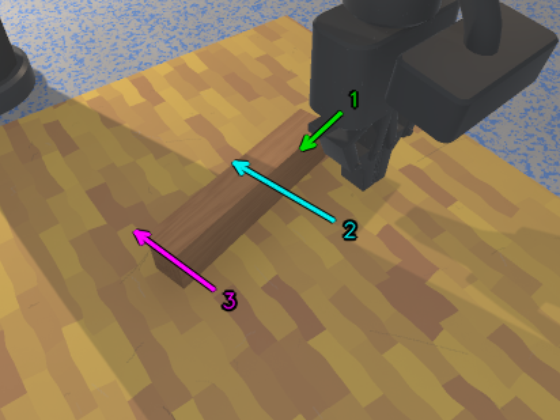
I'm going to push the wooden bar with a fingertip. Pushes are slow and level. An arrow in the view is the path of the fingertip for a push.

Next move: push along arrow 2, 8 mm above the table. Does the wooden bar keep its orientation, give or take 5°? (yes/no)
no
